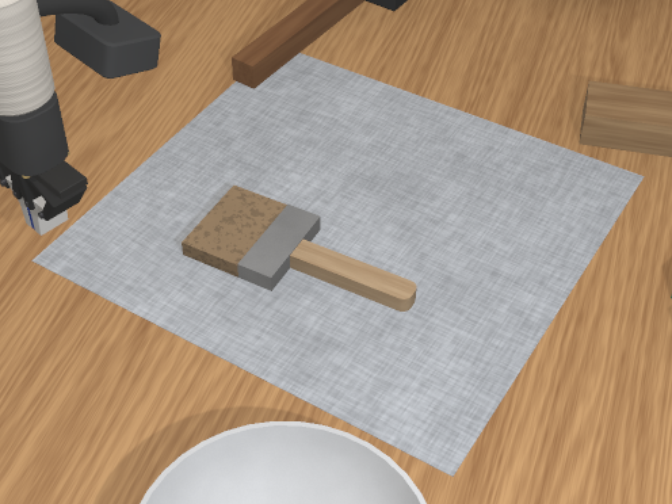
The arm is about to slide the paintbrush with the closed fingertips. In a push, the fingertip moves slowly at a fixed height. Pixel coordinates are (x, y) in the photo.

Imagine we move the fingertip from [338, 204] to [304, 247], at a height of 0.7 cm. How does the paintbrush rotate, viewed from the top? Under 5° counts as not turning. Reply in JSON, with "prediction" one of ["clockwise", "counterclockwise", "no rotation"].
{"prediction": "clockwise"}
